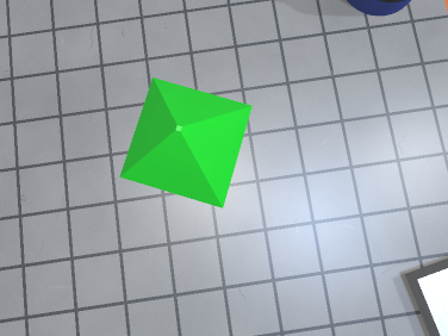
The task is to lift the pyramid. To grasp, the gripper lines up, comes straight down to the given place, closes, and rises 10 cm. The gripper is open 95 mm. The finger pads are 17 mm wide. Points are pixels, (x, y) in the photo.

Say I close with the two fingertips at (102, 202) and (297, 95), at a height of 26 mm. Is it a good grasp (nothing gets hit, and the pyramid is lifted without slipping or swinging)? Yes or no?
No
